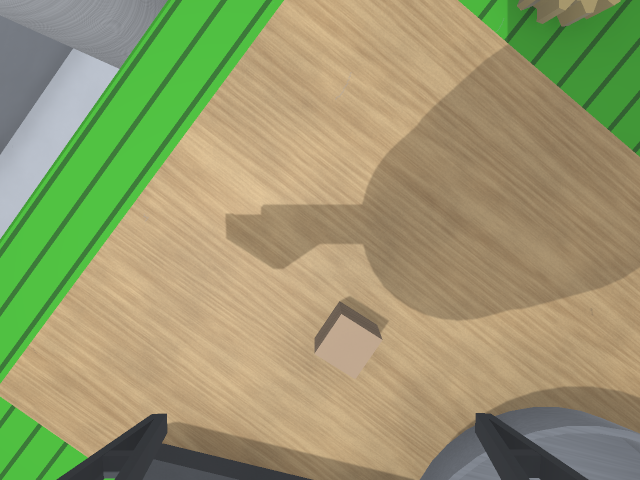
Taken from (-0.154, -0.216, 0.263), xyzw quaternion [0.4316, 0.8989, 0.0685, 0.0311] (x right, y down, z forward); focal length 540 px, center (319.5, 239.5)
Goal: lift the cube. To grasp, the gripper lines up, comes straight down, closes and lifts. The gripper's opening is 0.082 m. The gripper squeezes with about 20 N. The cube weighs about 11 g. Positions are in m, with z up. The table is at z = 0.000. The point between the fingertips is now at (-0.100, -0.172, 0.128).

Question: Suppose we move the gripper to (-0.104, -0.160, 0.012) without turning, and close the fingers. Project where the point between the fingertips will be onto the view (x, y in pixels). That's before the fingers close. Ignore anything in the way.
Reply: (344, 314)

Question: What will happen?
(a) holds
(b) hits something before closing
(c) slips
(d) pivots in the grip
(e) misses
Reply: c

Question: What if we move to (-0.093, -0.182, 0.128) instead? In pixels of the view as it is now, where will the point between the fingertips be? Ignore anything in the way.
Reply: (274, 422)

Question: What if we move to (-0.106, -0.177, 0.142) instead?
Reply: (320, 419)
